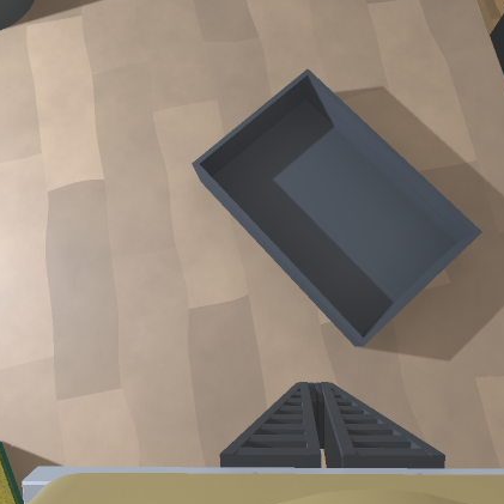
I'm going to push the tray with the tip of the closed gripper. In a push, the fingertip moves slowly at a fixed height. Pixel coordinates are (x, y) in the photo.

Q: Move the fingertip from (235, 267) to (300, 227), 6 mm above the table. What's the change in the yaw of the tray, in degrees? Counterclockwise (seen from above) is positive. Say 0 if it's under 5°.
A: 0
